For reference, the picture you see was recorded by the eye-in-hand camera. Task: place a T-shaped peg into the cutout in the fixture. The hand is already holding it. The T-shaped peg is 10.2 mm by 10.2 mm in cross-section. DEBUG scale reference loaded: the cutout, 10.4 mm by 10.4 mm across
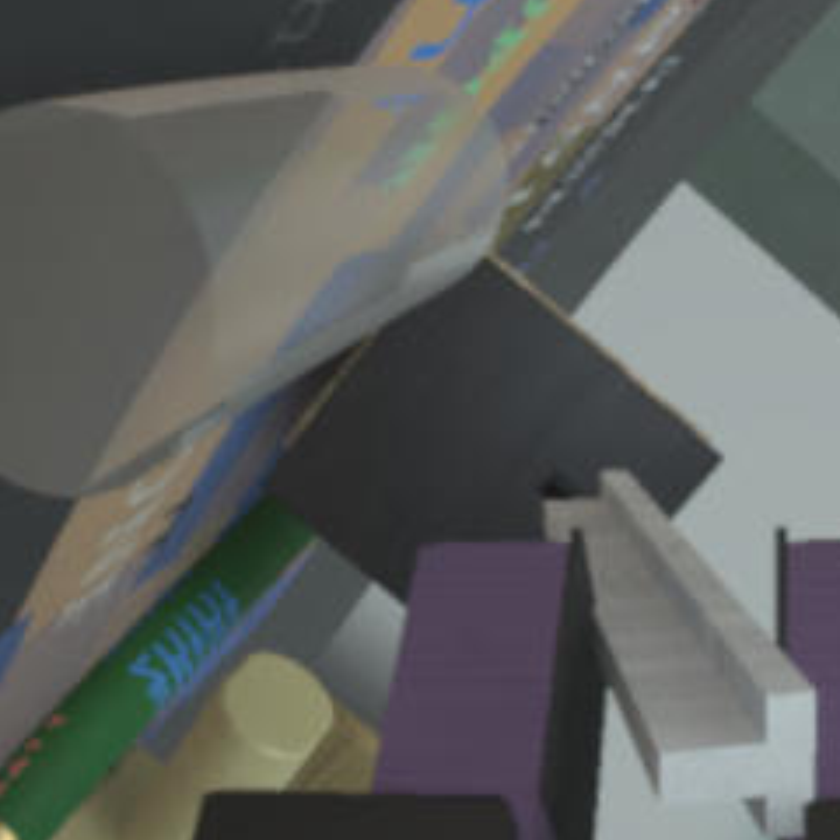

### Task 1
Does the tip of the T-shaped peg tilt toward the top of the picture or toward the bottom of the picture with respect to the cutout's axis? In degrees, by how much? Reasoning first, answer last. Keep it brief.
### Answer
Tip at (586, 513)
50 mm back along its center line: (657, 636)
If it were straight, that would be at (574, 585)
The difference has a component of 55.0 px toward the bottom of the picture
At about 11.68 px/mm, that's 55.0 / 11.68 = 4.7 mm
Its tail end leans asin(4.7 / 50) = 5° that way, so its tip points toward the top of the picture
So: Up, 5°

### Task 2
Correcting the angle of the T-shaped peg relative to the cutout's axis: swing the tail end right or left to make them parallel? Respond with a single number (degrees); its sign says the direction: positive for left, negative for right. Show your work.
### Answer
Tip at (586, 513)
50 mm back along its center line: (657, 636)
If it were straight, that would be at (574, 585)
The difference has a component of 81.3 px right
At about 11.87 px/mm, that's 81.3 / 11.87 = 6.8 mm
Its tail end leans asin(6.8 / 50) = 8° that way, so its tip points left
So: 8

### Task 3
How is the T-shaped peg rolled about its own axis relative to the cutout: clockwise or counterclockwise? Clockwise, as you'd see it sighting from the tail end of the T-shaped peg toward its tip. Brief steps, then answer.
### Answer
Across its tip, its midline runs from (544, 516) to (627, 511)
Matched to the cutout, that would run from (554, 487) to (617, 538)
So it's rolled about 42° counterclockwise
So: Counterclockwise

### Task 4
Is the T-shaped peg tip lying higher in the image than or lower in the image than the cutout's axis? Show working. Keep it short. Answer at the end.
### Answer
Tip at (586, 513), cutout at (572, 504)
Gap along the axis ≈ 43.1 mm
Pushed straight in, it lands at (591, 480)
Its miss has a component of 23.5 px toward the top of the picture
Scale that way ≈ 6.4 px/mm
Offset = 23.5 / 6.4 = 3.7 mm
So: Higher

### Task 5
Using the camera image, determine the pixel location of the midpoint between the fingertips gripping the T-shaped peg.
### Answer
(685, 604)

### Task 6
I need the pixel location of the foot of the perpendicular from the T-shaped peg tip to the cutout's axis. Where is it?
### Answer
(561, 544)

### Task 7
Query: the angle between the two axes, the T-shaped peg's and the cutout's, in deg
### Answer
10°
